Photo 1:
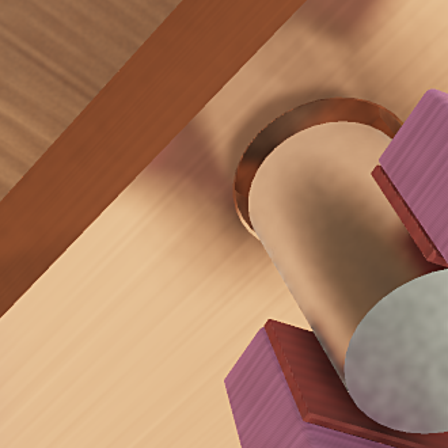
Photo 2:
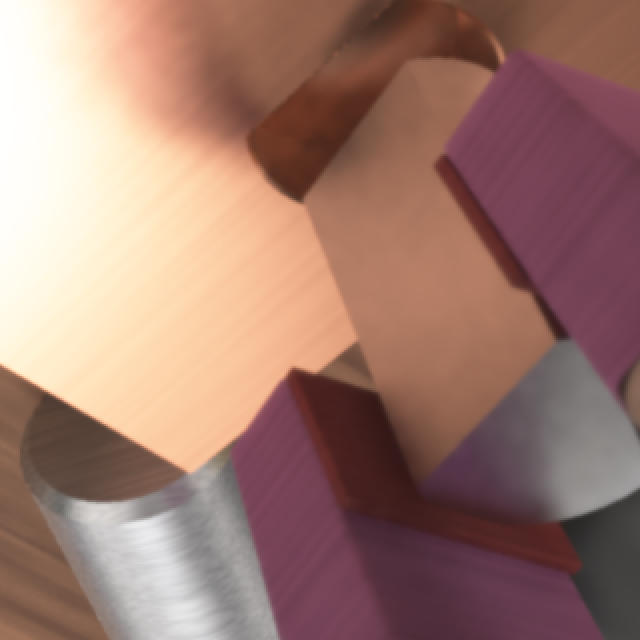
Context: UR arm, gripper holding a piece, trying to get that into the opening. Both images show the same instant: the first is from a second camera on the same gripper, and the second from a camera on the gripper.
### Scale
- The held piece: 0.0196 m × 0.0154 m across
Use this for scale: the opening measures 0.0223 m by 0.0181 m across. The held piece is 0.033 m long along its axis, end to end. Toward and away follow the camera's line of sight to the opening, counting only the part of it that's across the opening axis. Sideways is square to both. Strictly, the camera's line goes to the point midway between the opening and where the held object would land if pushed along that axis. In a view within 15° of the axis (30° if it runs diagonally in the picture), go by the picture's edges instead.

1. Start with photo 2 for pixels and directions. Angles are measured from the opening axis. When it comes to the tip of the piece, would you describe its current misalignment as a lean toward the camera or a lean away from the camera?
Toward
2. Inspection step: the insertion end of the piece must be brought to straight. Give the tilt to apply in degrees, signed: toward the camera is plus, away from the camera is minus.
-2.6°
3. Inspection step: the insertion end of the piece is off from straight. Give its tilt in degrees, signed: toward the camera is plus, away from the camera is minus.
2.6°
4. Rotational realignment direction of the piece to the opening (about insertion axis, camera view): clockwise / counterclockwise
clockwise
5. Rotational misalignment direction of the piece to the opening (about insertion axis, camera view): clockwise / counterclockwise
counterclockwise
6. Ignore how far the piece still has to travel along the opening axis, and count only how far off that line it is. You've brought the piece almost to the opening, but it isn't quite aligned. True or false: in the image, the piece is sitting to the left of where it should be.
False
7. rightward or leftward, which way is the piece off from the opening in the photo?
rightward
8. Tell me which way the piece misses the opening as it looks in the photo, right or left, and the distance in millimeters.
Right, 1 millimeter
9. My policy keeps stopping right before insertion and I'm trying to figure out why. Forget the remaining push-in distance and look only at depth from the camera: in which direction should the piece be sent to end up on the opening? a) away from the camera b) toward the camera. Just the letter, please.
b
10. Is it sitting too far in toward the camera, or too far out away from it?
Too far out away from it
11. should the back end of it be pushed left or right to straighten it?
right
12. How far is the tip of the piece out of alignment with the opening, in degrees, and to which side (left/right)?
2.2 degrees, right
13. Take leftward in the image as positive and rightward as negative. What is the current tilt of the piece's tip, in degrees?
-2.2°
